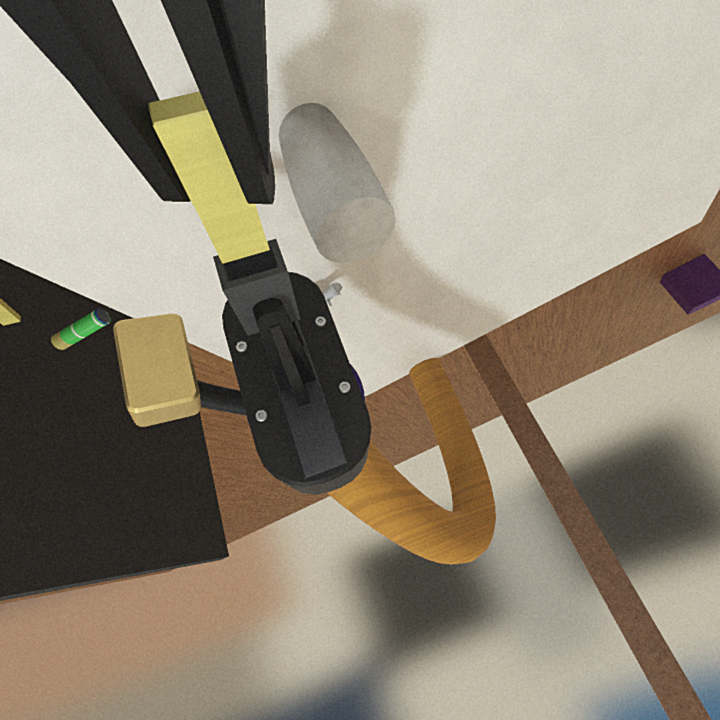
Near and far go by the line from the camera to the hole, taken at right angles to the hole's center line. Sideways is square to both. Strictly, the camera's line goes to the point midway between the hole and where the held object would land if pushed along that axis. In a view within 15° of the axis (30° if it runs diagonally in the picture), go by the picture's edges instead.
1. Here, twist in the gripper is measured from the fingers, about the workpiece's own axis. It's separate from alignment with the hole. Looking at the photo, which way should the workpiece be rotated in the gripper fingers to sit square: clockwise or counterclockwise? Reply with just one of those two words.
clockwise
